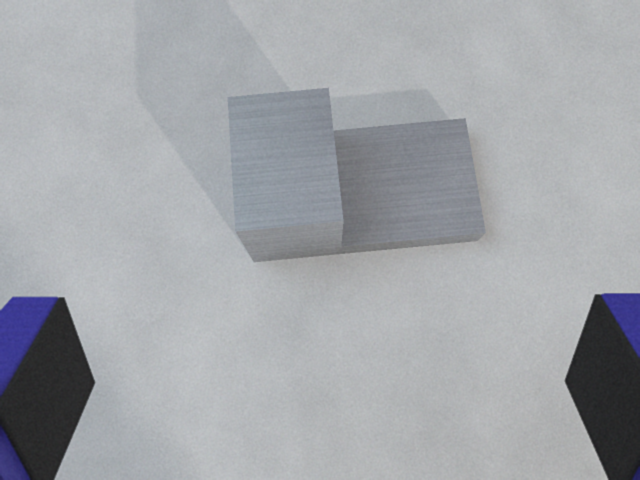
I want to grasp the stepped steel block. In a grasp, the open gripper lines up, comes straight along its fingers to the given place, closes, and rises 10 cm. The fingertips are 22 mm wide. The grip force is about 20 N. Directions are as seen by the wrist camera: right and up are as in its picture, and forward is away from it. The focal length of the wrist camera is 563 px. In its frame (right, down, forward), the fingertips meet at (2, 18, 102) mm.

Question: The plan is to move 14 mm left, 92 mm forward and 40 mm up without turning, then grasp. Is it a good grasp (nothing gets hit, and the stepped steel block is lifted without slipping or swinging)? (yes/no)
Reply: no

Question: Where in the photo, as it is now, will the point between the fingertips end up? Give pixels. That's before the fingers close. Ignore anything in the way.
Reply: (284, 177)
